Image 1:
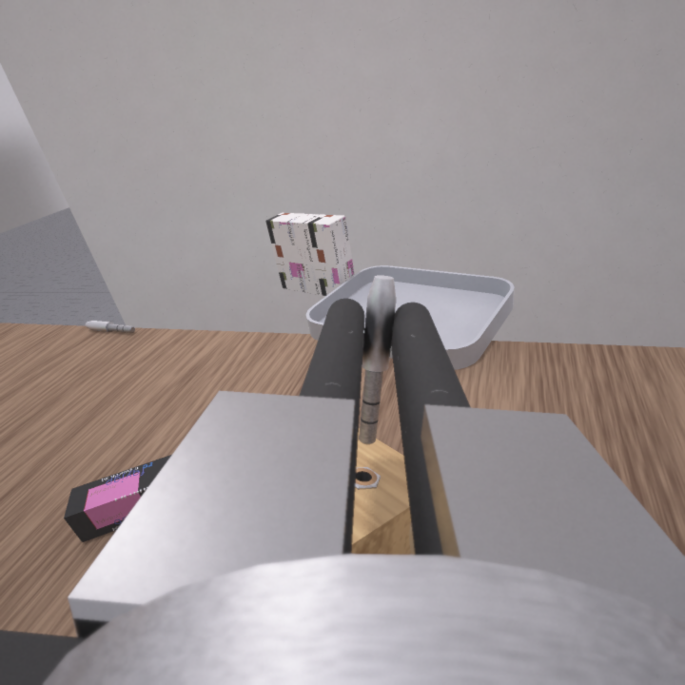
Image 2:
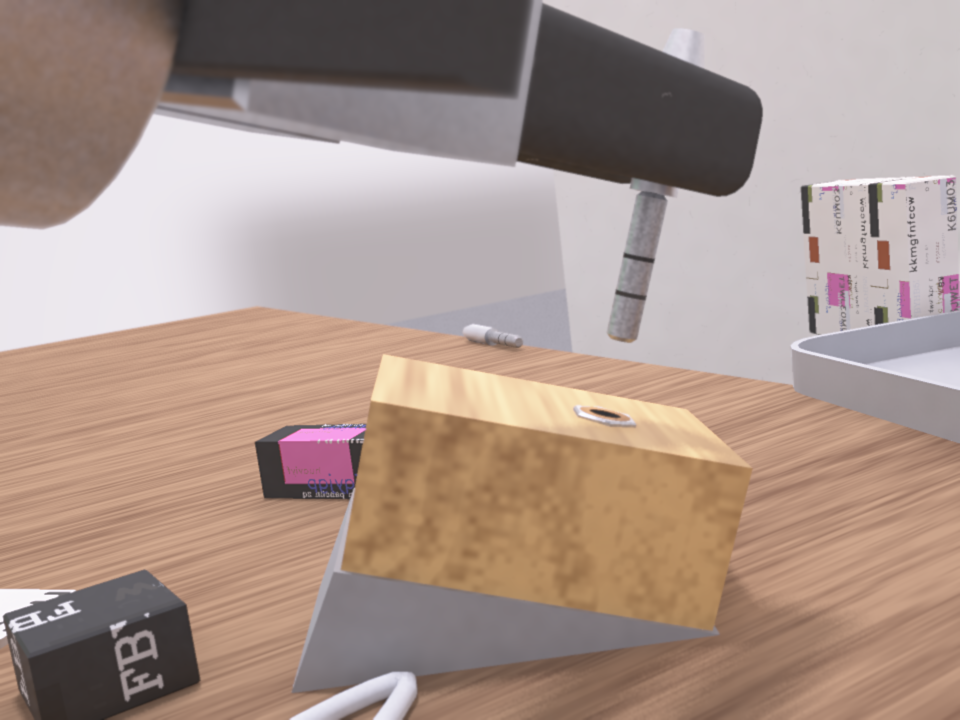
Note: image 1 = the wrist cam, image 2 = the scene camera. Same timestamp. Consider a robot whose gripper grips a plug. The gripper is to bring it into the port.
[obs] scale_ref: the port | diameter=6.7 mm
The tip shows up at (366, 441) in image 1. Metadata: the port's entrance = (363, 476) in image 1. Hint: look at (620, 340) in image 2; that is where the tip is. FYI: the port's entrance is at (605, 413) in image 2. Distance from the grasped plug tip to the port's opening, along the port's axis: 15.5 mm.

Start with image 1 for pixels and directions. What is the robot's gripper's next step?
It's lined up and straight, so push it straight in.
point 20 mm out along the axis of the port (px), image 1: (368, 430)
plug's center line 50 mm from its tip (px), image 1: (380, 310)
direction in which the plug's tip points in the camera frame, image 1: [-0.07, 0.94, 0.33]
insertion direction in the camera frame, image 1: [-0.07, 0.94, 0.33]
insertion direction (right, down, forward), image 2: [-0.19, 0.97, 0.16]
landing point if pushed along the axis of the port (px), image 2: (604, 413)
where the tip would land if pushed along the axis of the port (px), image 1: (363, 476)

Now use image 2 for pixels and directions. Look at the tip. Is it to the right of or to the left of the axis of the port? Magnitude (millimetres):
0 mm
